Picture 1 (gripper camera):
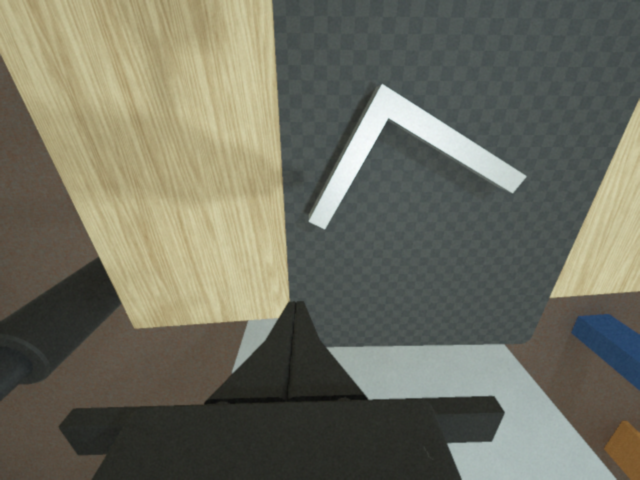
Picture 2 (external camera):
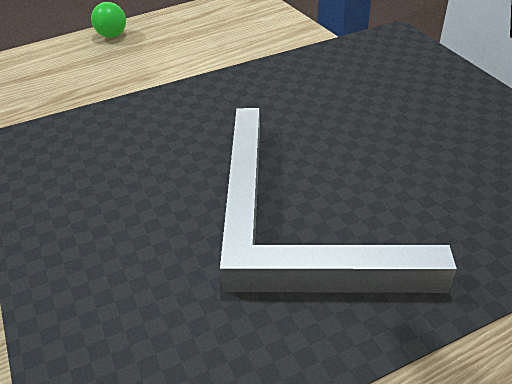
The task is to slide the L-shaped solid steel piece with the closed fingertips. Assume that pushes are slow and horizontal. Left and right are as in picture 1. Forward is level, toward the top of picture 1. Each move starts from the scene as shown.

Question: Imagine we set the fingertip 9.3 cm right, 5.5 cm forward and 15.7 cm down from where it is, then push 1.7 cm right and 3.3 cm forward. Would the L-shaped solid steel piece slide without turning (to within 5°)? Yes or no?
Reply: Yes

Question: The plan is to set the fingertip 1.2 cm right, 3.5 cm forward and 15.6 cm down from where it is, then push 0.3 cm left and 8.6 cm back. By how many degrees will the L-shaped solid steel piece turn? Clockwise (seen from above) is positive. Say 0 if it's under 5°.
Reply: -9

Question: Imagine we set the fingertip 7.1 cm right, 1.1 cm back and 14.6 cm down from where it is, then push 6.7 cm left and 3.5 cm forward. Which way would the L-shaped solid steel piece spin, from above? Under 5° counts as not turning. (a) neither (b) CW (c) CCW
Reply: b

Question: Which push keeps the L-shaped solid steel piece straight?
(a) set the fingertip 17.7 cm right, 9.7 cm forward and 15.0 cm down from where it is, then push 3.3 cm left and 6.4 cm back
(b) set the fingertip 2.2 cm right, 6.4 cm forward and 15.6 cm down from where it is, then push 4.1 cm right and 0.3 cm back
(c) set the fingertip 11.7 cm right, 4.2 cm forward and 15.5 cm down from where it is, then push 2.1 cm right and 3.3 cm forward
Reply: (b)

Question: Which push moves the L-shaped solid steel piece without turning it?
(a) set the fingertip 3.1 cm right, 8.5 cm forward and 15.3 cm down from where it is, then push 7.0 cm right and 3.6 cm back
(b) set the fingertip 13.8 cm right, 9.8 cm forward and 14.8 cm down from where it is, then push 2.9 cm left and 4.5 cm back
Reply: (a)
